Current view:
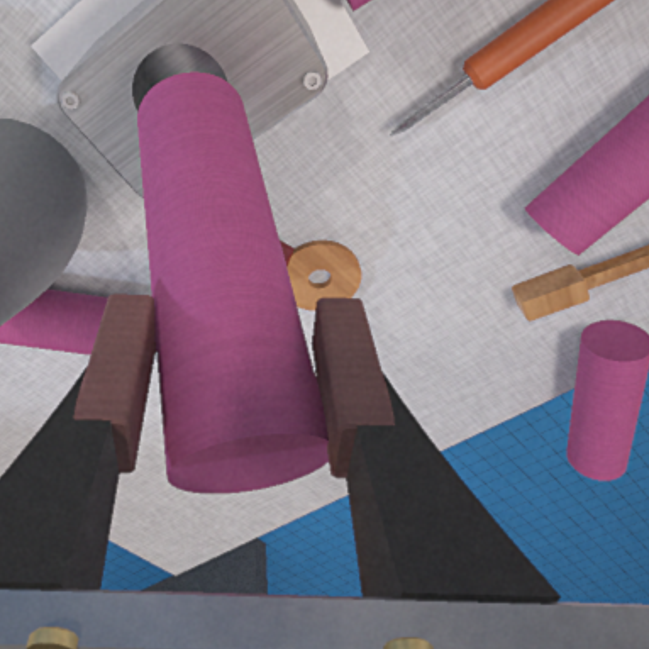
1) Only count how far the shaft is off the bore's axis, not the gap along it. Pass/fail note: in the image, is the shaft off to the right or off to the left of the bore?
Off to the right

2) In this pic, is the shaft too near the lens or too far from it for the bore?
Too near

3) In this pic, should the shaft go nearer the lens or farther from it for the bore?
Farther

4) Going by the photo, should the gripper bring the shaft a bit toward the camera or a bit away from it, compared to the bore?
A bit away from the camera, 1.3 mm.

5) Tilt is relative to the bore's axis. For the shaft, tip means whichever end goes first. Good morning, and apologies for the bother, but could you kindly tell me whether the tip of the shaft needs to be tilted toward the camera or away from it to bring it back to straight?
Away

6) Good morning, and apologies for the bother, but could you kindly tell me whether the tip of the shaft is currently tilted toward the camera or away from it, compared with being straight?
Toward

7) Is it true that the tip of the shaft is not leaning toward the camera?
No

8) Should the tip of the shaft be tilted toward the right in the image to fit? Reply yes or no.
yes
